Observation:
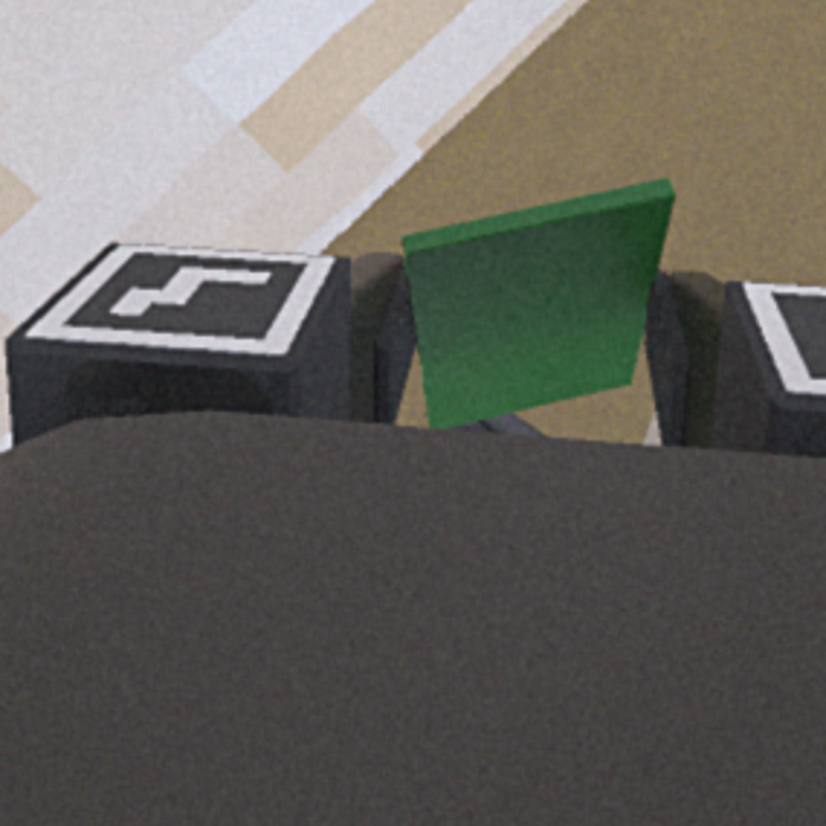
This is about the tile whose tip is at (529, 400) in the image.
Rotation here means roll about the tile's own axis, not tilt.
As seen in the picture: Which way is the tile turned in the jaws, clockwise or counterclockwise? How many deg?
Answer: counterclockwise, 18°
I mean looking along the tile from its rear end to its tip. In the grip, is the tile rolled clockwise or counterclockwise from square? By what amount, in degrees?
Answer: counterclockwise, 18°
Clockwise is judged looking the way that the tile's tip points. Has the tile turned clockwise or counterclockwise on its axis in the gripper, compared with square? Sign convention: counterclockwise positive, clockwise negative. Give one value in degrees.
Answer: 18
